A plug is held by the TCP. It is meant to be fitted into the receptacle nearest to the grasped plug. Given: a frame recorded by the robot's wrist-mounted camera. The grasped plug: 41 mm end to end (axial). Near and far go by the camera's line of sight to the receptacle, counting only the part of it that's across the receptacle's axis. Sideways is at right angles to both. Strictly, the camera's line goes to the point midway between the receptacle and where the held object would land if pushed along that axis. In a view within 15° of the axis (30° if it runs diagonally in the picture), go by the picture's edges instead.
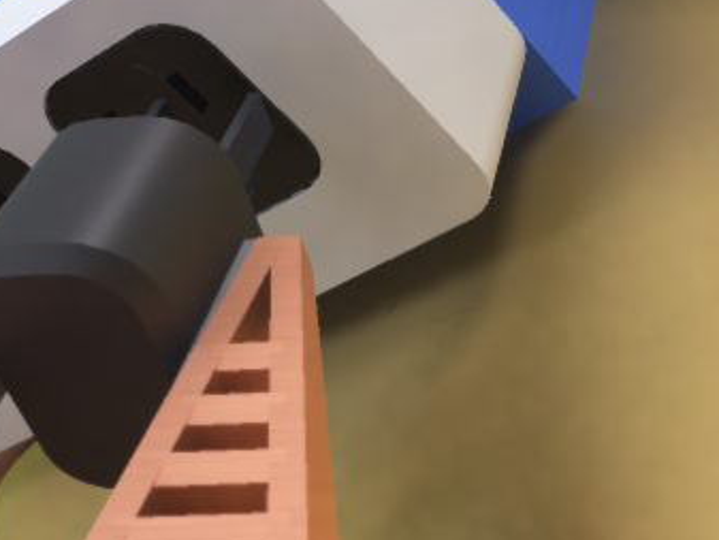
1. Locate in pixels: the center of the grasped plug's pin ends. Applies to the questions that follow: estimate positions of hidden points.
(228, 143)
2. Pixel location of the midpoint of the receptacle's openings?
(183, 137)
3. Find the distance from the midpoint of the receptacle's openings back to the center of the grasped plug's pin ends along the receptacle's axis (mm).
5.7 mm
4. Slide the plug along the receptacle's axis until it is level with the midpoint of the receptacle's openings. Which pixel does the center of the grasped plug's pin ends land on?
(242, 117)
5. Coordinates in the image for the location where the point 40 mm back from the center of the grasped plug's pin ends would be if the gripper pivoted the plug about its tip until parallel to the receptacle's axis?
(93, 383)
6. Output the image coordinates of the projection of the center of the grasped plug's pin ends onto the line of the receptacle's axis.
(167, 163)
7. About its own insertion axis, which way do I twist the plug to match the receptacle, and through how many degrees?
Counterclockwise, through 26.8 degrees.
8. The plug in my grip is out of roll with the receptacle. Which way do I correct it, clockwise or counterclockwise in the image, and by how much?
Counterclockwise, by 26.8°.
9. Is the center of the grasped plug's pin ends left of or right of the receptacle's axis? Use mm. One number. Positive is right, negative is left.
+5.5
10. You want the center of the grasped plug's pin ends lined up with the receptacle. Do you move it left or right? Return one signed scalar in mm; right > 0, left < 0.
-5.5
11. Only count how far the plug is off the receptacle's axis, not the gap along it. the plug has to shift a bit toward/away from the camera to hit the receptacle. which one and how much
away, 8.3 mm
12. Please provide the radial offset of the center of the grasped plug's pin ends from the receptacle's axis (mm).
9.9 mm
